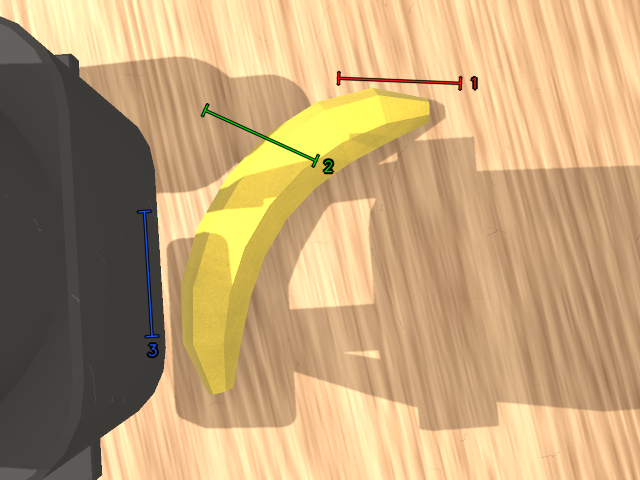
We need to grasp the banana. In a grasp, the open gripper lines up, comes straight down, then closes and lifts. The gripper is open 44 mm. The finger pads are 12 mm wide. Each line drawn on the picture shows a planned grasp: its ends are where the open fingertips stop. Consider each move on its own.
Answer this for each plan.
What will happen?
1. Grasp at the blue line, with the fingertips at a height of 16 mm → The fingers miss it, and close on air.
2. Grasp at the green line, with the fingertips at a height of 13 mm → A finger hits the banana on the way in.
